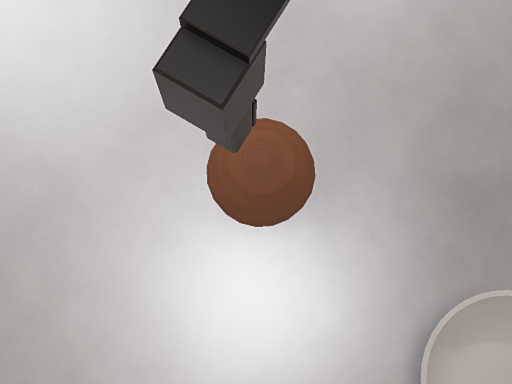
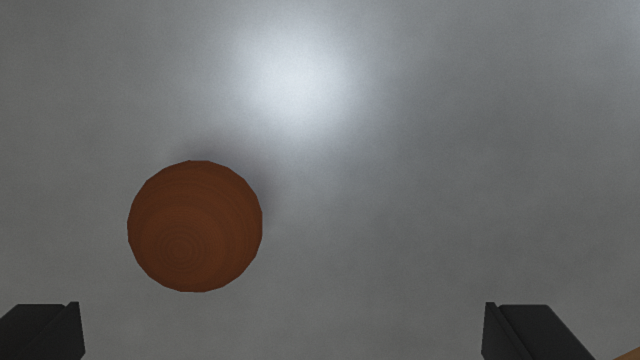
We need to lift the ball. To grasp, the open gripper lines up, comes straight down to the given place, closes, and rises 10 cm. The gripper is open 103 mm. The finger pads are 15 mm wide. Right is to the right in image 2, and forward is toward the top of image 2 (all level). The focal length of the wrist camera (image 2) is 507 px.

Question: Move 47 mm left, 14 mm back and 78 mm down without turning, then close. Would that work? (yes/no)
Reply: no

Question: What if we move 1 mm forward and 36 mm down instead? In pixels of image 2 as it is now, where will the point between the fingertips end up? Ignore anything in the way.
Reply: [290, 265]

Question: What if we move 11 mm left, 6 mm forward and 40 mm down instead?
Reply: [257, 246]

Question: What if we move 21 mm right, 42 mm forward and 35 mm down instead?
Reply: [357, 142]

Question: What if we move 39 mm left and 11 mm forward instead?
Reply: [125, 287]

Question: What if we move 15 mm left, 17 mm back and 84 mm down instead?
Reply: [263, 257]
